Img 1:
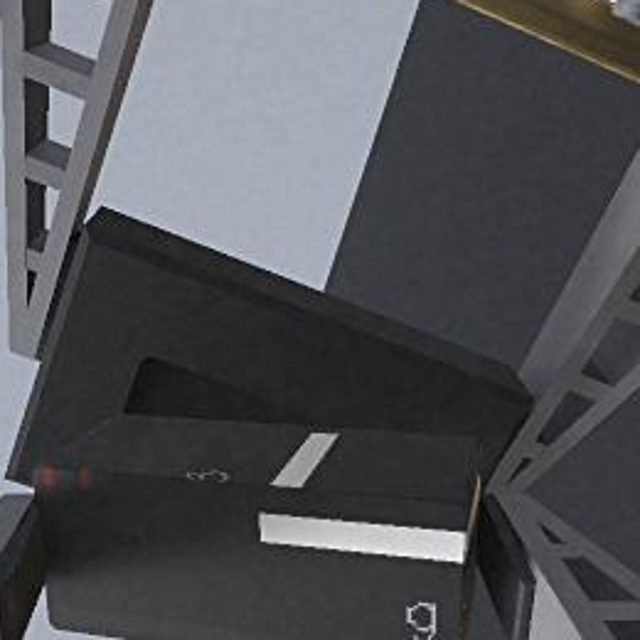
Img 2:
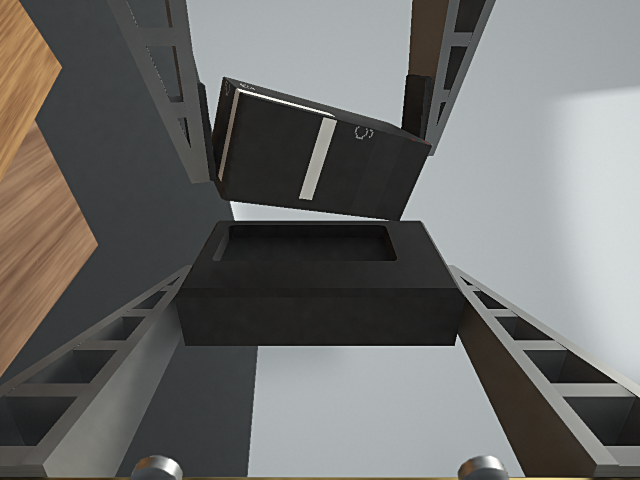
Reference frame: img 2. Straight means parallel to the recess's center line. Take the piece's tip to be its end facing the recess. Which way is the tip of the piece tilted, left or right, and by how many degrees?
Left, 17 degrees

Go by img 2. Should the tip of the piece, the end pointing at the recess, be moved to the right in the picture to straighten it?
Yes

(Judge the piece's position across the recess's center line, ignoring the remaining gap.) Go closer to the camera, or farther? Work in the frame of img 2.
Farther.

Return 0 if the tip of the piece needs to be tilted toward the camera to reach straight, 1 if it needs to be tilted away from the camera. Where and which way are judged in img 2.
1

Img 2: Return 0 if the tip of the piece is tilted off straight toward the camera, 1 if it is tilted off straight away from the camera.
0

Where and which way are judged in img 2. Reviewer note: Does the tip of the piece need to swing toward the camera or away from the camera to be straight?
The tip needs to swing 2° away from the camera.

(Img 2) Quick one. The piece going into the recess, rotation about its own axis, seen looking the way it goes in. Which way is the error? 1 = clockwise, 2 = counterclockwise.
2

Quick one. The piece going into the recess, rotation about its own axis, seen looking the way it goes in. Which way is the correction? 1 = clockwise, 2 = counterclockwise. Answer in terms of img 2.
1

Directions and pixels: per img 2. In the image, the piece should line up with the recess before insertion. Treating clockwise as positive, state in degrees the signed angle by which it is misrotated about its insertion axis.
-24°
